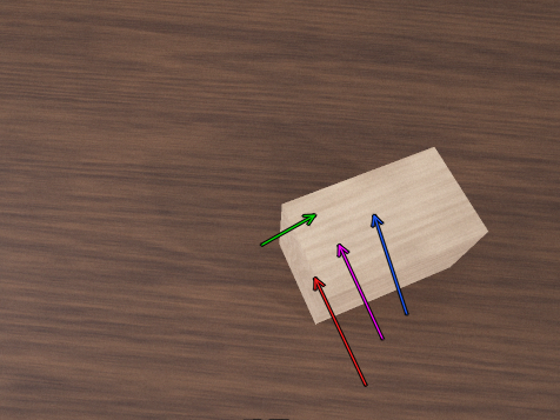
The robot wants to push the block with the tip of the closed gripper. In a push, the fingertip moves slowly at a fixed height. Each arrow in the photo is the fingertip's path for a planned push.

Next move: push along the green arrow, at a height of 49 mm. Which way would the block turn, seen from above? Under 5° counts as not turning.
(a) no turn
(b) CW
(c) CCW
b
